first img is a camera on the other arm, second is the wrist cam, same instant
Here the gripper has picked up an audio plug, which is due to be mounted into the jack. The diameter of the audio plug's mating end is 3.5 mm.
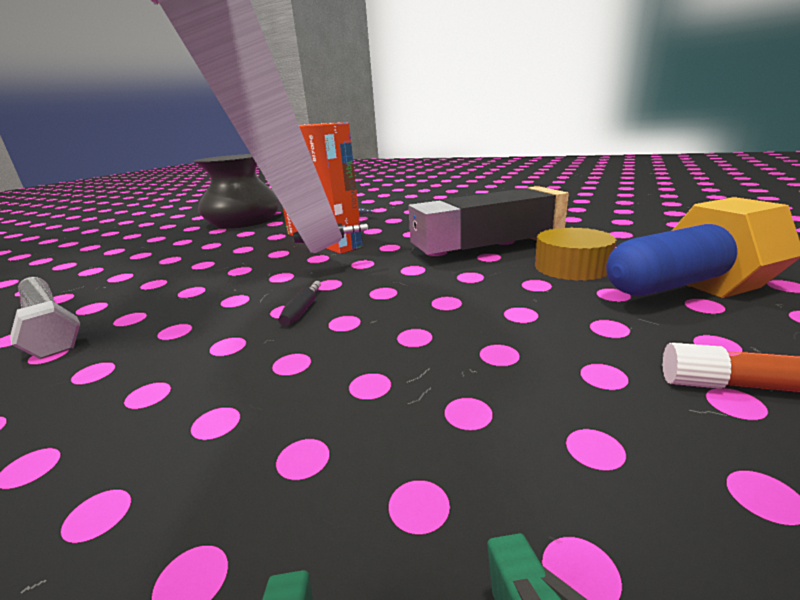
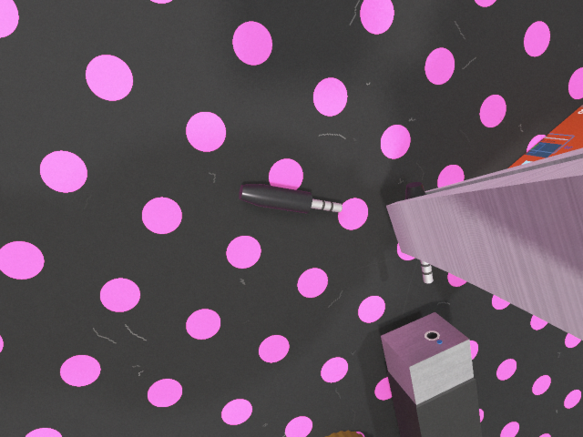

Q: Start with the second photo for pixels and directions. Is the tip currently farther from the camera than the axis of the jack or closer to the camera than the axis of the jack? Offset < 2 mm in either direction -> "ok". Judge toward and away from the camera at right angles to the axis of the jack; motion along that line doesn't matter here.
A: closer
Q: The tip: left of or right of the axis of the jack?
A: right
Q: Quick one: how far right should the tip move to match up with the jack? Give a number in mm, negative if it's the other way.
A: -1.7
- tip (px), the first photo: (367, 227)
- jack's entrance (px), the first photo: (415, 225)
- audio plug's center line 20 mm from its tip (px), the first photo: (331, 232)
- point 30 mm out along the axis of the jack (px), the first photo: (364, 233)
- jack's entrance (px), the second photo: (432, 335)
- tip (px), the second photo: (428, 281)
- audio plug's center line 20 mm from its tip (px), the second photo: (421, 235)
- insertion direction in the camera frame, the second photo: [0.25, 0.90, 0.36]
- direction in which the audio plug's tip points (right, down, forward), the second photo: [0.25, 0.90, 0.36]
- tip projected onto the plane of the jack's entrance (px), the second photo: (436, 339)
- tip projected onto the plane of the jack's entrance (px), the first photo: (414, 220)
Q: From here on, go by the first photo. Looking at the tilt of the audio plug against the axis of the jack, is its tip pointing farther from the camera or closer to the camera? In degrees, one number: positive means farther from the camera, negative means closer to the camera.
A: 0
